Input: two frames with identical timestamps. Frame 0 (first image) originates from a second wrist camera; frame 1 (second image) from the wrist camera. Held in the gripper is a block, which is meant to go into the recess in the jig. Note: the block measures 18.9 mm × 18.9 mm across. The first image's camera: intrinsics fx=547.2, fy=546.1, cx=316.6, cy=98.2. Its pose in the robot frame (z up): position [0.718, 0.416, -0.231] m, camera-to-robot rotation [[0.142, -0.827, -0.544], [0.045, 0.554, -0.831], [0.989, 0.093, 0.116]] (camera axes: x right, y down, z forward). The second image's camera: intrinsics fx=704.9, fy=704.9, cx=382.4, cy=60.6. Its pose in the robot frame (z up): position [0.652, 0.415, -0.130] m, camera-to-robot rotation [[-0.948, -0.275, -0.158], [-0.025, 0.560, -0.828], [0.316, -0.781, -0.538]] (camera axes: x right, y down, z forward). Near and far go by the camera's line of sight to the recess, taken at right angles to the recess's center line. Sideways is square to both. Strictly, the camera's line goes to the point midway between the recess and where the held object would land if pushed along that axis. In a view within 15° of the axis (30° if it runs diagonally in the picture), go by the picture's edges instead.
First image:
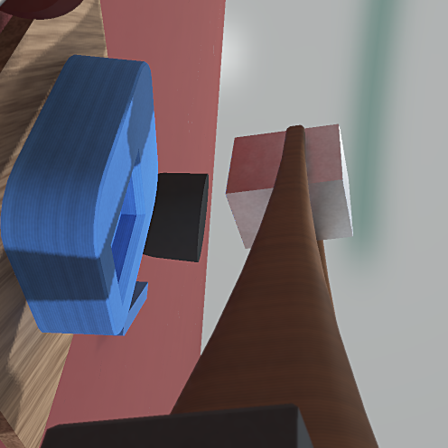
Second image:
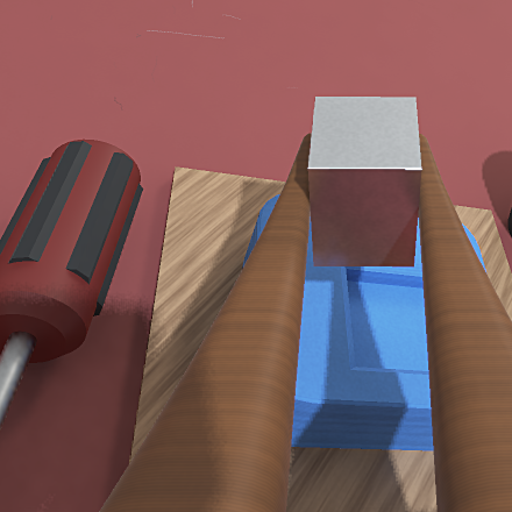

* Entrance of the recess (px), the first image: (130, 227)
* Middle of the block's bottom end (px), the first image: (239, 192)
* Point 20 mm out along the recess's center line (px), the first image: (208, 232)
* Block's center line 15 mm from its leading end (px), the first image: (301, 184)
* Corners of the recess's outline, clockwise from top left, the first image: (137, 159), (143, 215), (123, 295), (113, 242)
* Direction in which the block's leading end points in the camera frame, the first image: [-0.99, 0.13, 0.08]
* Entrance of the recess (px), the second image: (404, 313)
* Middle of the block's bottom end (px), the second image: (364, 227)
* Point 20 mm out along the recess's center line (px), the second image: (436, 258)
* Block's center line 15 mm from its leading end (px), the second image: (364, 173)
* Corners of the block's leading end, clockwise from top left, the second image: (319, 192), (409, 192), (414, 267), (313, 266)
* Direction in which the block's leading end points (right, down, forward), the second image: [-0.02, 0.81, 0.59]
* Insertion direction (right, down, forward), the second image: [-0.32, 0.78, 0.54]
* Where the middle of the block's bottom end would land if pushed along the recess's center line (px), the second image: (327, 308)
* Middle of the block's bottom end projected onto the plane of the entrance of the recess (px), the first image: (124, 183)

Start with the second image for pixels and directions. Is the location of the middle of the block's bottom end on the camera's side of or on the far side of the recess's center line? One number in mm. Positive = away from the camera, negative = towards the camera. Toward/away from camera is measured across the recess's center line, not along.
-9

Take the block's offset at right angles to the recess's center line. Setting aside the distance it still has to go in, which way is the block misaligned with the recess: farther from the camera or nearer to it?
Nearer

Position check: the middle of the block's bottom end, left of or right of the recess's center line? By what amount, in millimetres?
16 mm left

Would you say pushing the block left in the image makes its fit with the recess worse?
Yes

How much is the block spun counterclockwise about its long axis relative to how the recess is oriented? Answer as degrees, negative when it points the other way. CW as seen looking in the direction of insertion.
-6

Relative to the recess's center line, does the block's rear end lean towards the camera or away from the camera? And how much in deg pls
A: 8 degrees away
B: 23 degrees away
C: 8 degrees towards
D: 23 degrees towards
C

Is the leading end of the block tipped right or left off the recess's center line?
Right

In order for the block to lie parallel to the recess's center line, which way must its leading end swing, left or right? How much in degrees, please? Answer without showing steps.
15 degrees left
